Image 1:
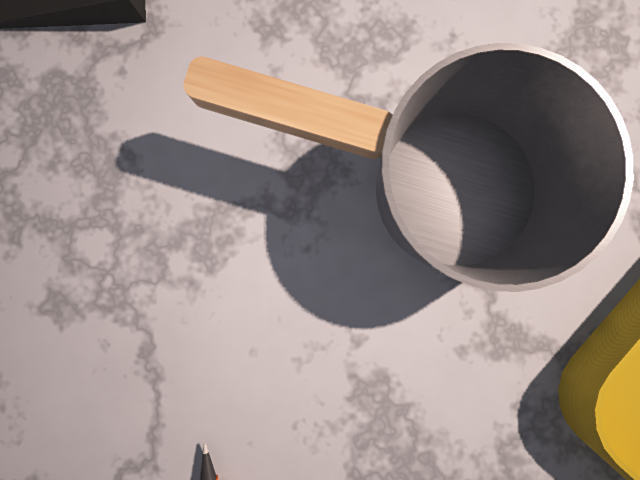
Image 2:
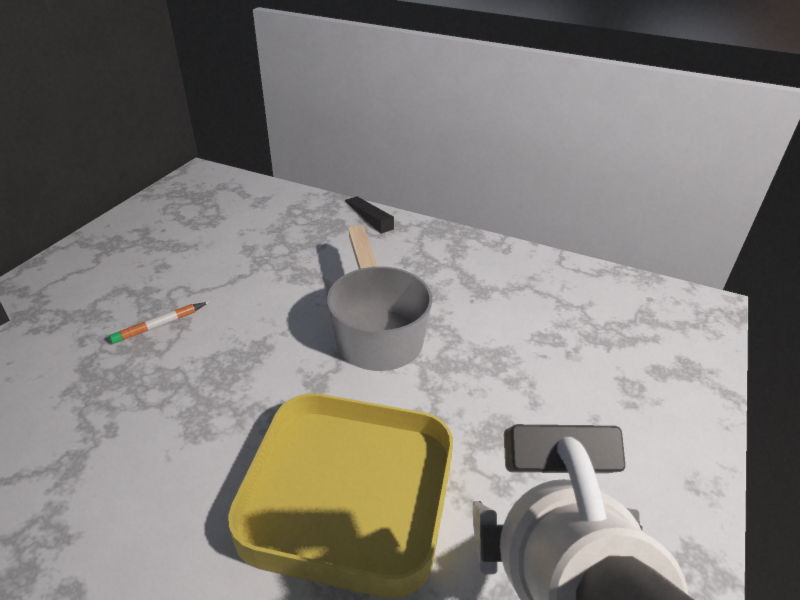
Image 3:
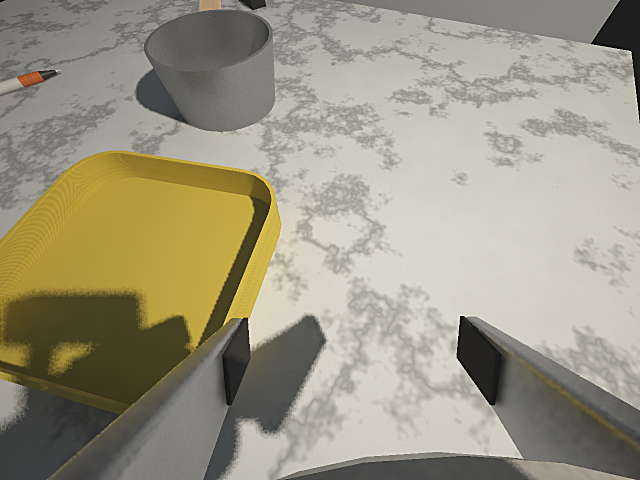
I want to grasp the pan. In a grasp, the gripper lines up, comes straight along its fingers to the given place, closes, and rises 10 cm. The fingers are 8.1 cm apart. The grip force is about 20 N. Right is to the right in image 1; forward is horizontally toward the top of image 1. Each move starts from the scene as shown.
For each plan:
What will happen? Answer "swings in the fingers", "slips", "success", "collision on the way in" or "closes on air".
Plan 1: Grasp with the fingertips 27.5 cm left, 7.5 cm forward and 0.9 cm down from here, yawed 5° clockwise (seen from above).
closes on air
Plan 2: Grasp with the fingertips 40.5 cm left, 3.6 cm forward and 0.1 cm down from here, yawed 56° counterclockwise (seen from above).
closes on air
